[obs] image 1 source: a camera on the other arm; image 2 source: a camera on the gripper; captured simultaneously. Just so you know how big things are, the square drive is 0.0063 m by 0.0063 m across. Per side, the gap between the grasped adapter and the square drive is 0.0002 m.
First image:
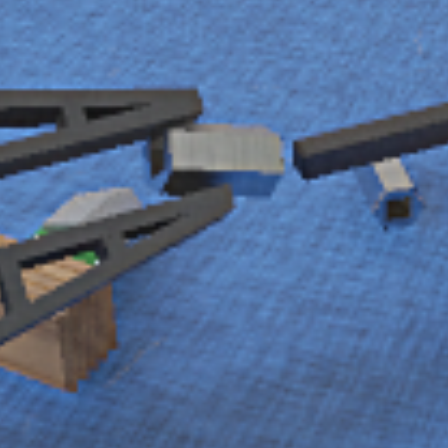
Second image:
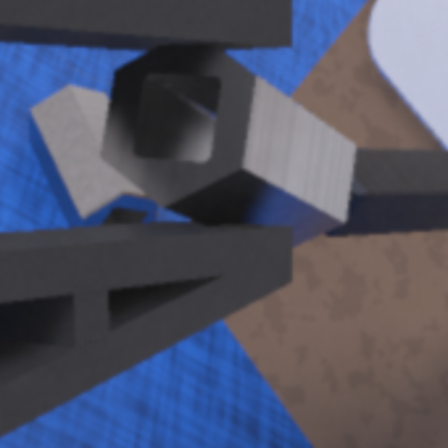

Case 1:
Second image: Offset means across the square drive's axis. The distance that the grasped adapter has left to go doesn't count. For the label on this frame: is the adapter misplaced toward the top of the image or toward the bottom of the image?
Top
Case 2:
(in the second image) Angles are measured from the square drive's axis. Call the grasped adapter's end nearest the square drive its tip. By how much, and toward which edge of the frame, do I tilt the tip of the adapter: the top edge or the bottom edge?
12° toward the top edge
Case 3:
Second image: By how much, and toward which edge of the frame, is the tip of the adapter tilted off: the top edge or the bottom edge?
12° toward the bottom edge
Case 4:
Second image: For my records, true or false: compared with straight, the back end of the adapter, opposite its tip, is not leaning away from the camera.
True
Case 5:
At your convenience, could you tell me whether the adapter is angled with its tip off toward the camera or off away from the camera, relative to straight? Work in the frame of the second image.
Away
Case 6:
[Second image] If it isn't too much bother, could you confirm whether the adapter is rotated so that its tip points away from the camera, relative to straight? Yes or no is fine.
Yes
